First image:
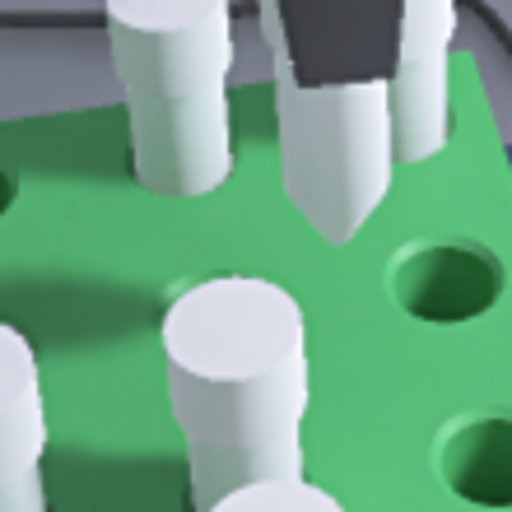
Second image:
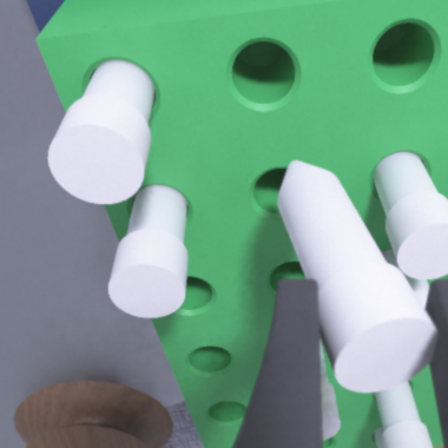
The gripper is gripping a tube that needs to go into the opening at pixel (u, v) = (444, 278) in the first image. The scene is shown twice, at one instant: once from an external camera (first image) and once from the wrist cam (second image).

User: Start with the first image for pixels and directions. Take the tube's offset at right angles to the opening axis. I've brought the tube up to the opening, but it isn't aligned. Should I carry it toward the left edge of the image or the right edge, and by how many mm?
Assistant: The right edge, 15.7 mm
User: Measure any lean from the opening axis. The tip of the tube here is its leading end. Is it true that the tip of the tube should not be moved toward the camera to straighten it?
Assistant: No
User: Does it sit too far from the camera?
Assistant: No.
